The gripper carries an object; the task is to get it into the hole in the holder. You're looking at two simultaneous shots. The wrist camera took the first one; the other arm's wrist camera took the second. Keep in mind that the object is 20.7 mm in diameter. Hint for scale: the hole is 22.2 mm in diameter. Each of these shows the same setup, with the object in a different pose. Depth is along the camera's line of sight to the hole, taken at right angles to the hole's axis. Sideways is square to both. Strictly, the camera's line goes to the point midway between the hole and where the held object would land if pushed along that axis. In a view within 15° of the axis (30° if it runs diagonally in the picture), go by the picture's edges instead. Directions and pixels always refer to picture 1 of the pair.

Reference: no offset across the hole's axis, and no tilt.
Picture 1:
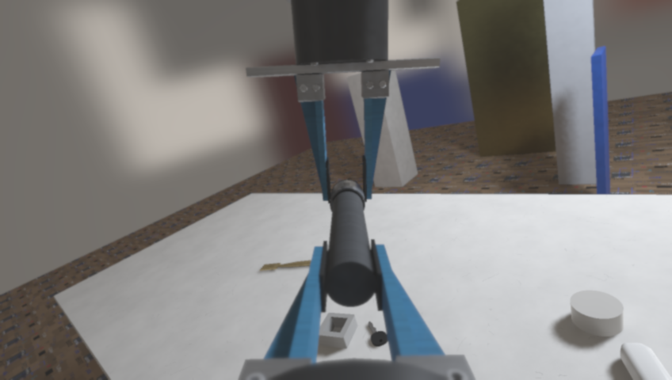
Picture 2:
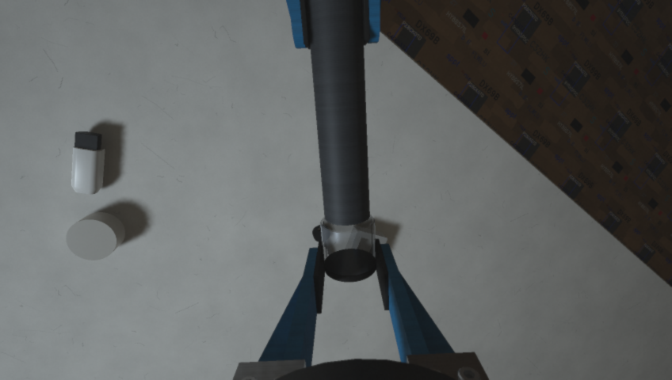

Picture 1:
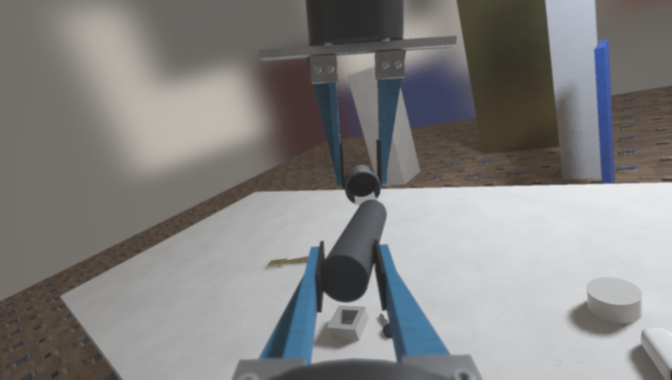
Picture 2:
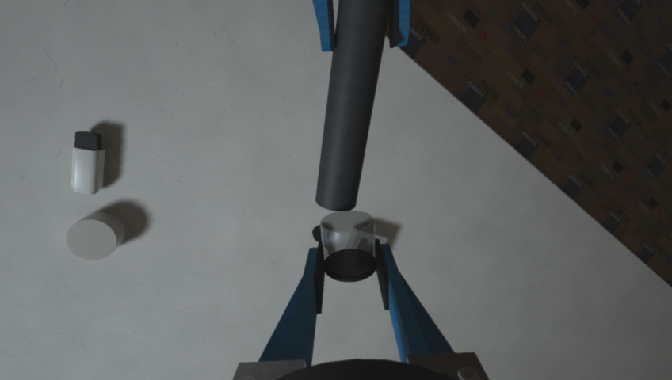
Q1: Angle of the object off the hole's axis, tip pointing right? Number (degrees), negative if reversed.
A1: 10

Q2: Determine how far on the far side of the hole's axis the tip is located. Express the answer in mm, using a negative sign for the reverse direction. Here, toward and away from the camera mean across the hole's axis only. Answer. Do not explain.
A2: 18.1

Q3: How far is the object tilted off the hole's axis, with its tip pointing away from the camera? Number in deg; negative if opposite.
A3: 7
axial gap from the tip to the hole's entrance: 2.8 mm

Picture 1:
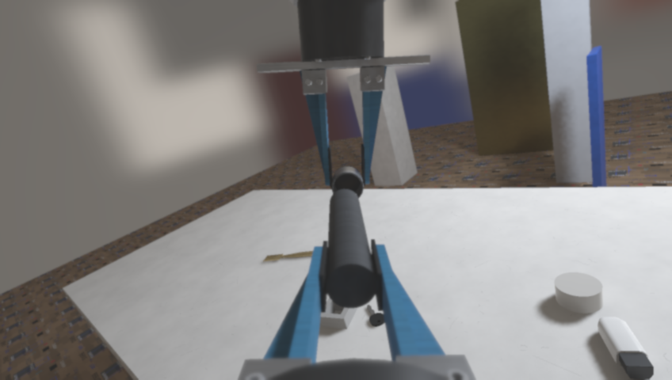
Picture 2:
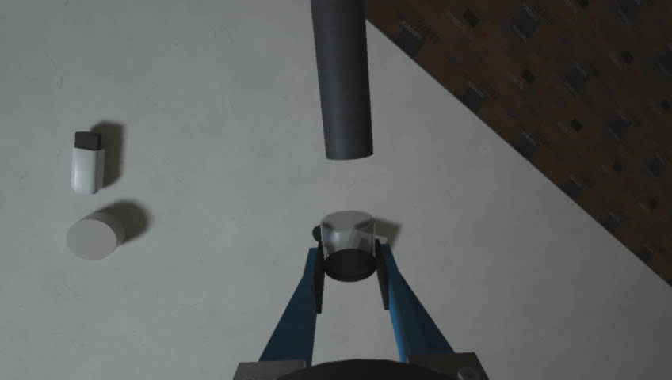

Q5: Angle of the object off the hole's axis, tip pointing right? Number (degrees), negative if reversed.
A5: -1

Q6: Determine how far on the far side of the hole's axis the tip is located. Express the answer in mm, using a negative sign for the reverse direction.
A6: 2.8

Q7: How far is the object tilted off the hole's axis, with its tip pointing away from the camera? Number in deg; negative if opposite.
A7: -2
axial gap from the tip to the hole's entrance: 29.5 mm

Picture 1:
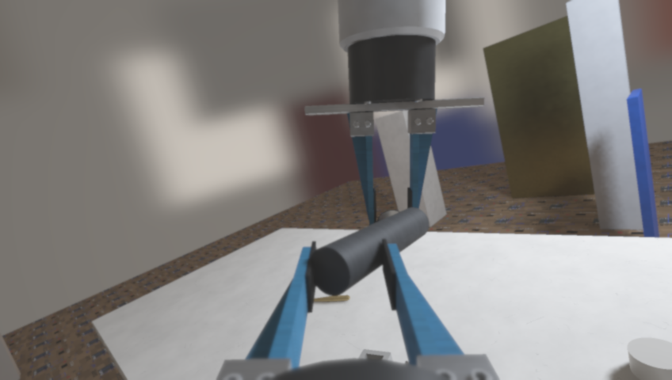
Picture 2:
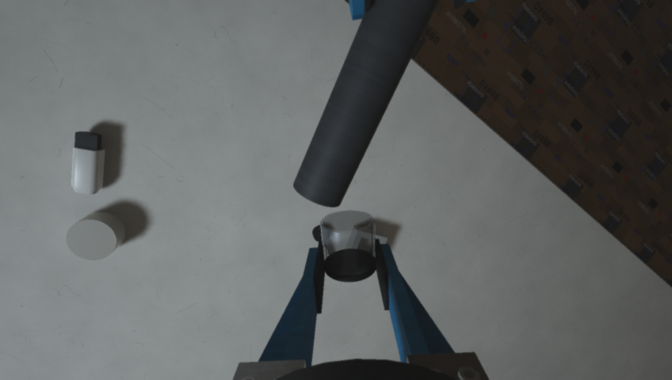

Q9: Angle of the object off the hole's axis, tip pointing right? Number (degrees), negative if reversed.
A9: 25

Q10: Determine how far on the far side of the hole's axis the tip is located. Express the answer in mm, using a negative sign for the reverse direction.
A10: -8.2

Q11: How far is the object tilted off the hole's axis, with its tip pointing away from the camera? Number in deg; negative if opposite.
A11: 12
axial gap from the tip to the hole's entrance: 18.0 mm

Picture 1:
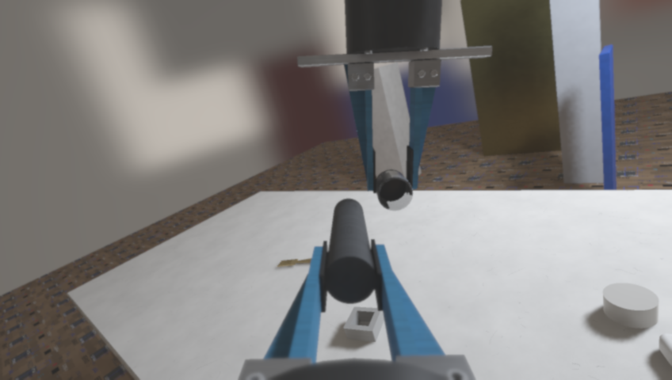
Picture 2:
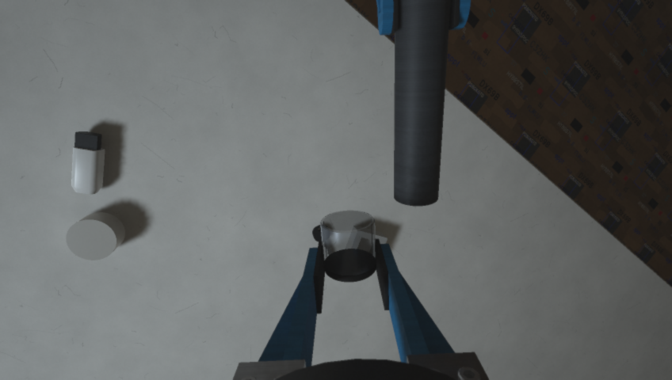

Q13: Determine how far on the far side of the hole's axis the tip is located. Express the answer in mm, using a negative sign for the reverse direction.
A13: 2.5

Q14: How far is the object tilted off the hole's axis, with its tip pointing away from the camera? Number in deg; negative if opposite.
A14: 4
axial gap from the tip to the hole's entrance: 5.5 mm

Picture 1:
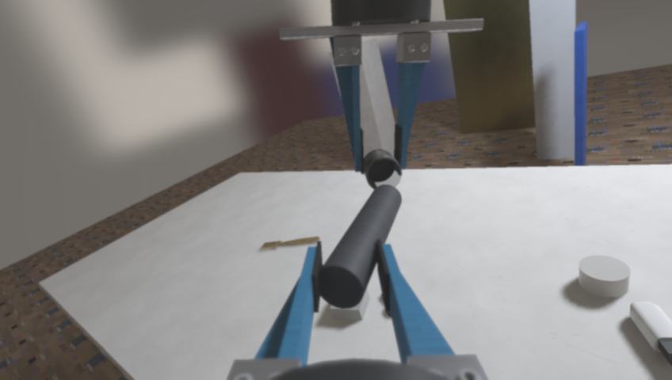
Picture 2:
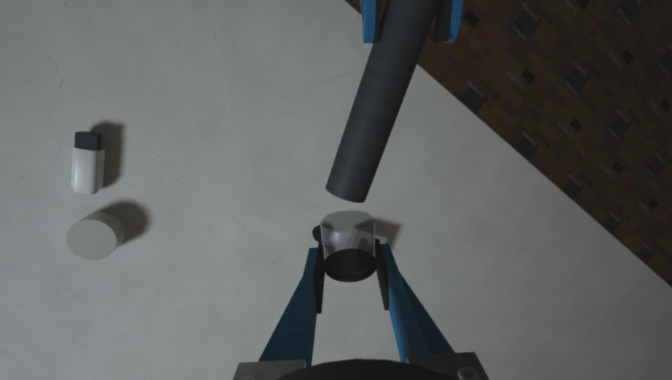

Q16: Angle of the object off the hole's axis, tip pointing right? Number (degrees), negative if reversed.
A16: 20

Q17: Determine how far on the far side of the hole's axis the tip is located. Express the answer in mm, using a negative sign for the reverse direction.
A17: 12.8
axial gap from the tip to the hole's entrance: 8.1 mm
